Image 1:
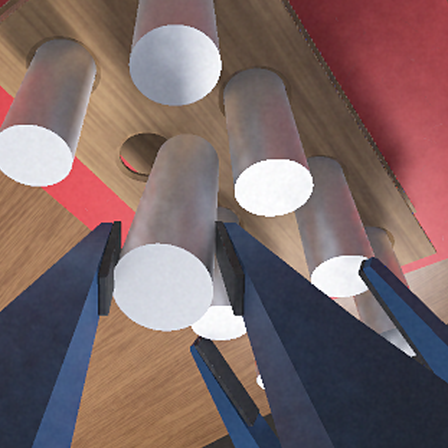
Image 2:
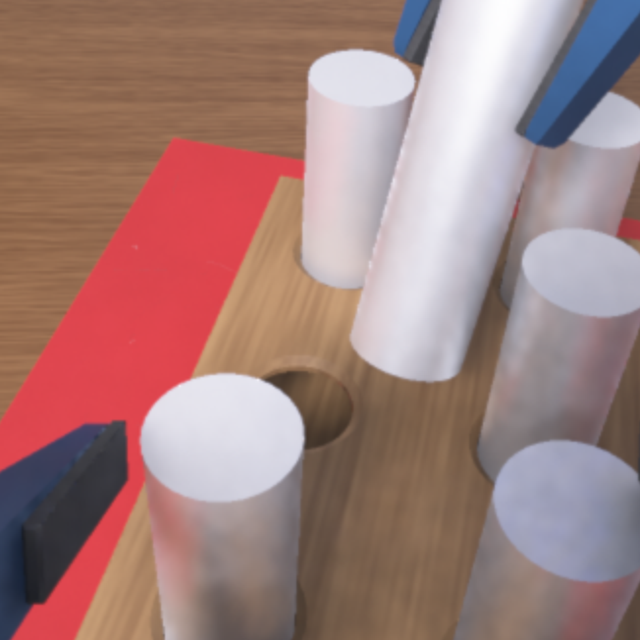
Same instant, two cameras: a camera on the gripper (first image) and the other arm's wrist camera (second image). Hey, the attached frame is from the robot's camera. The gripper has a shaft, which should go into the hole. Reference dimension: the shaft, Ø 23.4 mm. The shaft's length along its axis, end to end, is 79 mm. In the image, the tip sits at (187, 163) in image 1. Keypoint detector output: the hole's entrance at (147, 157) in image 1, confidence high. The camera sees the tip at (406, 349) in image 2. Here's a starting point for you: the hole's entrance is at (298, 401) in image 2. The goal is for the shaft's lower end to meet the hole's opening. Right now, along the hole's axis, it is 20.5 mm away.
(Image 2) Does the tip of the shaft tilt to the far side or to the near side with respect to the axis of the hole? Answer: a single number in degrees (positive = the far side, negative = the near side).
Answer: -17

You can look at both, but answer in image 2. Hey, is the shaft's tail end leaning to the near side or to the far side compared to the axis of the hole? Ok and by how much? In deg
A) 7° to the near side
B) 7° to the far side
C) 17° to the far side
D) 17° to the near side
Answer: C

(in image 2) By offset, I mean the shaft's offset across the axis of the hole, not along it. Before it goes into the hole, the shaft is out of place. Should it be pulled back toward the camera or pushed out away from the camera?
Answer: Pushed out

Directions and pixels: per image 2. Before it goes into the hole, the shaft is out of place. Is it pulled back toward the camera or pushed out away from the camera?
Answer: Pulled back

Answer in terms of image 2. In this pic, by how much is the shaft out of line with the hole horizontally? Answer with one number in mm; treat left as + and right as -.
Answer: -21.4 mm

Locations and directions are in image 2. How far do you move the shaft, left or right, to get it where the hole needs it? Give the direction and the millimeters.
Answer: 21.4 mm left

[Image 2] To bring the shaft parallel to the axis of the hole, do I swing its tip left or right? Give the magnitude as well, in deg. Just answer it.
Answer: right, 9°

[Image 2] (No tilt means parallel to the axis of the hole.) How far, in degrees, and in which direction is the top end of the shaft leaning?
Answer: 9° to the right

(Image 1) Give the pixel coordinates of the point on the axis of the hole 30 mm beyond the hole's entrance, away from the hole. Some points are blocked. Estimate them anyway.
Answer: (143, 208)

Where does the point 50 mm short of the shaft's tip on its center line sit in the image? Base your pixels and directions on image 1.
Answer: (174, 228)

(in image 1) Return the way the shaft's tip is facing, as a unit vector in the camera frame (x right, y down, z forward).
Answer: [0.12, -0.34, 0.93]

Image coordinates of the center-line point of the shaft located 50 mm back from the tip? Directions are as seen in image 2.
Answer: (477, 115)

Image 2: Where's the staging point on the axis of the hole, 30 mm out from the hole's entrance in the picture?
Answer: (303, 301)

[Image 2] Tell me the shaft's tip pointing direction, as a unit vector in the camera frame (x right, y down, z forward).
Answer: [-0.24, 0.88, 0.42]

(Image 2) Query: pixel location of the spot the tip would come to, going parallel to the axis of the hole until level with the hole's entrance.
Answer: (396, 414)

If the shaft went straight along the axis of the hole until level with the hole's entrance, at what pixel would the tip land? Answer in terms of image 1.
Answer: (186, 131)

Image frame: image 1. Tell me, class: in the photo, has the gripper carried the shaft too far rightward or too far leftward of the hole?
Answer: It has carried it too far rightward.
